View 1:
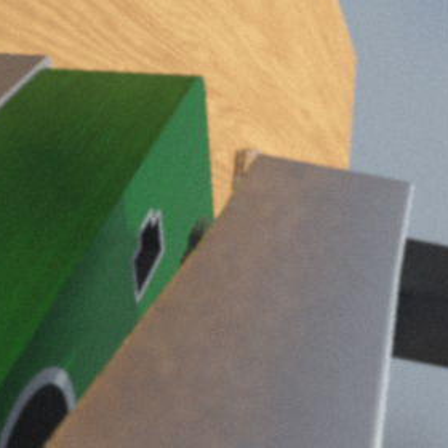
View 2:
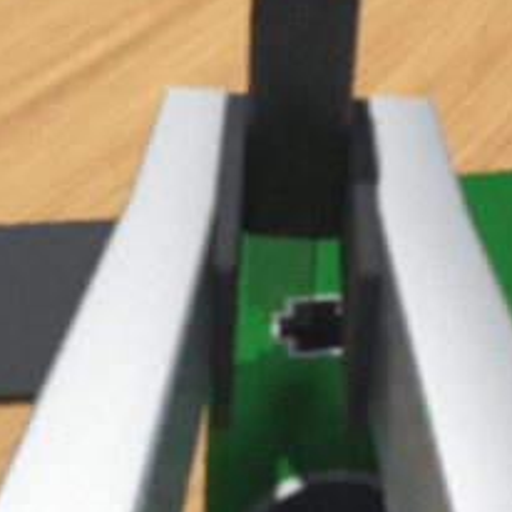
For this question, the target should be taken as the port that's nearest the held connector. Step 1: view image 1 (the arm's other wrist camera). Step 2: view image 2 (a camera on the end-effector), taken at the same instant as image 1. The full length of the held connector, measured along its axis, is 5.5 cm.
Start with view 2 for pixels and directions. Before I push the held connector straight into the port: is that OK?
Not yet. Tilt the held connector's rear end 7 deg to the left and 3 deg away from the viewer, pivoting on its tip. Turn it 2 deg anticlockwise, as seen from its rear end. Move the held connector 3.7 mm to the right and 4.2 mm away from the viewer. Then push it straight in.
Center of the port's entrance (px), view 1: (148, 254)
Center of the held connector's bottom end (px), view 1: (191, 255)
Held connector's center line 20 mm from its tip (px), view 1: (321, 280)
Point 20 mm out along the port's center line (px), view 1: (275, 261)
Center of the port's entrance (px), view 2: (317, 325)
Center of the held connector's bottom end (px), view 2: (287, 298)
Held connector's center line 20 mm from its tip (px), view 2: (294, 178)
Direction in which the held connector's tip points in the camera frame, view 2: [-0.03, 0.86, 0.50]
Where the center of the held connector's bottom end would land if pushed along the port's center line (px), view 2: (292, 346)
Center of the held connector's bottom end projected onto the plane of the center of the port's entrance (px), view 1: (137, 252)
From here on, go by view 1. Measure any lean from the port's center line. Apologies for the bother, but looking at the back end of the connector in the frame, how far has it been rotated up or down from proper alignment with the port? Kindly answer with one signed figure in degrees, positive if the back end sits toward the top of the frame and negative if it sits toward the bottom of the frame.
-8°
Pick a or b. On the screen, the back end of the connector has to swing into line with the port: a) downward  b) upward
b
